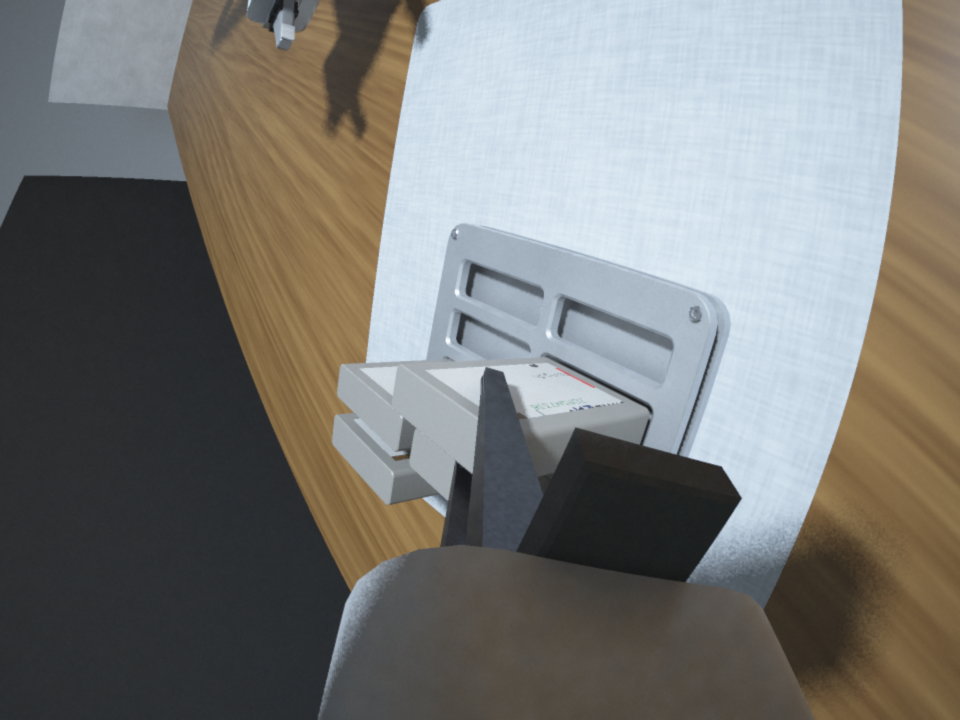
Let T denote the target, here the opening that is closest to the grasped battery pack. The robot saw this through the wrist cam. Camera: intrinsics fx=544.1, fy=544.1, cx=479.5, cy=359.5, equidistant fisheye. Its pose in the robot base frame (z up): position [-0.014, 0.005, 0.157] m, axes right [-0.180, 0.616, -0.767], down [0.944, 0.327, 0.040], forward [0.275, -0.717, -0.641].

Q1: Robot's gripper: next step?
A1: It's lined up and straight, so guide it straight in.
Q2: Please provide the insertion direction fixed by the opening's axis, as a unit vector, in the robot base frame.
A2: [0.00, 0.00, -1.00]
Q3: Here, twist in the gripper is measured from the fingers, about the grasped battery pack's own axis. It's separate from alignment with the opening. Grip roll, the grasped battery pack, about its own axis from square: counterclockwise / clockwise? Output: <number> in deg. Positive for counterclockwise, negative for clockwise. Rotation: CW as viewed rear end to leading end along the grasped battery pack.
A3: 8
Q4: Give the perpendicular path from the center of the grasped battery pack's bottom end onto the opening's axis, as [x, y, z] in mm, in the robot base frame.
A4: [-0.2, -0.2, 0.0]
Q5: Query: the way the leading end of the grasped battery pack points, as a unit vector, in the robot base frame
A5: [0.00, 0.00, -1.00]
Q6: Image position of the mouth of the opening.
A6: (587, 399)
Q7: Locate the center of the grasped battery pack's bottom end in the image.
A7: (587, 400)
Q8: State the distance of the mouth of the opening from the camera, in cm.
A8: 18.4 cm
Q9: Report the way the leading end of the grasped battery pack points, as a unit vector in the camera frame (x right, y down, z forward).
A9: [0.77, -0.04, 0.64]
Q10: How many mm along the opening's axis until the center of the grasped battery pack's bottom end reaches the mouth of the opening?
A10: 0.2 mm
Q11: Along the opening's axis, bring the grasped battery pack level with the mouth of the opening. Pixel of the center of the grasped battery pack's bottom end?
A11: (588, 400)
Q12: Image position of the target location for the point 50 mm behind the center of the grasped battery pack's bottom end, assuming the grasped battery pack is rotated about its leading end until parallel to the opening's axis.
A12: (471, 417)
